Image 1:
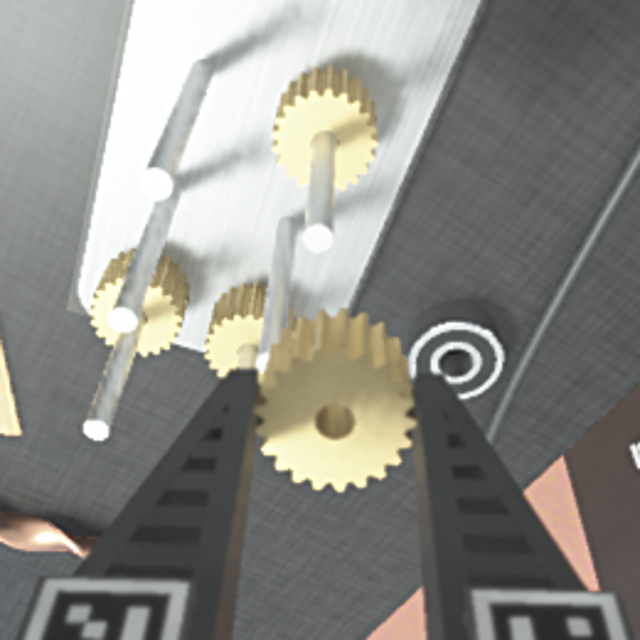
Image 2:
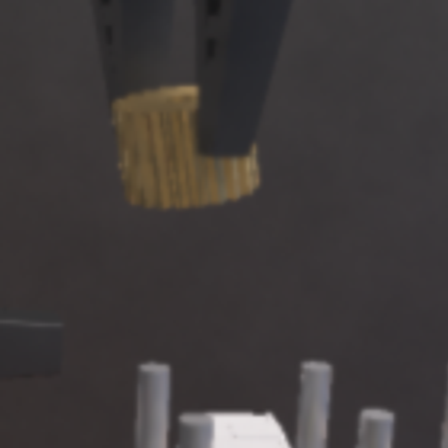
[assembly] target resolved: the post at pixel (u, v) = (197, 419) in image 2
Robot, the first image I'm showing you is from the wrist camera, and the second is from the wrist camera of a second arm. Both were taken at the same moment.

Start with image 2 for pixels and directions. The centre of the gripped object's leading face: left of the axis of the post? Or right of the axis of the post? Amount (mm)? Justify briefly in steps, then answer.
Leading end at [192, 190], post at [197, 419]
Gap along the axis ≈ 30.8 mm
Pushed straight on, it lands at [183, 357]
Its miss has a component of 17.4 px left
Scale that way ≈ 5.92 px/mm
Offset = 17.4 / 5.92 = 2.9 mm
So: 2.9 mm left
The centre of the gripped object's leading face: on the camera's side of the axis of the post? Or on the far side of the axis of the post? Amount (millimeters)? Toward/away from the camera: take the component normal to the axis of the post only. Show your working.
Image 2: leading end at [192, 190], post at [197, 419]
Image 1: leading end at [336, 376], post at [155, 184]
Let g be the gap along the axis, d the offset away from image 2's camera, and s the offset to the right in image 2
s ≈ -2.9 mm
In image 2 it looks 40.6 mm out along the axis: 0.96 g + 0.3 d = 40.6
In image 1 it looks 37.8 mm across the axis (right is positive): 0.99 d - 0.12 s = 37.8
Solving: g = 30.5 mm, d = 37.8 mm
So: 37.8 mm to the far side
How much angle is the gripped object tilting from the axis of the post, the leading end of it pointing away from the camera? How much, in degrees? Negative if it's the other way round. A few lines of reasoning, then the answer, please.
If it were straight, the gripped object would be seen about 82° from end-on
It's seen about 76° from end-on
Its back end leans 82 - 76 = 6° towards the camera, so its leading end points away from the camera
So: 6
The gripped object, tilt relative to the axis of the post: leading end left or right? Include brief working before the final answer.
Leading end at [192, 190]
10 mm back along its center line: [185, 134]
If it were straight, that would be at [195, 133]
The difference has a component of 10.0 px left
At about 5.77 px/mm, that's 10.0 / 5.77 = 1.7 mm
Its back end leans asin(1.7 / 10) = 10° that way, so its leading end points right
So: right
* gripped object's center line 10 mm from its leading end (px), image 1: [335, 403]
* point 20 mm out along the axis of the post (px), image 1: [133, 238]
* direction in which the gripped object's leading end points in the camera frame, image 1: [0.01, -0.46, 0.89]
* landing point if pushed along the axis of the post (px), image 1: [339, 279]
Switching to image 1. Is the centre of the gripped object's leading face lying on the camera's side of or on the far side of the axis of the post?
far side
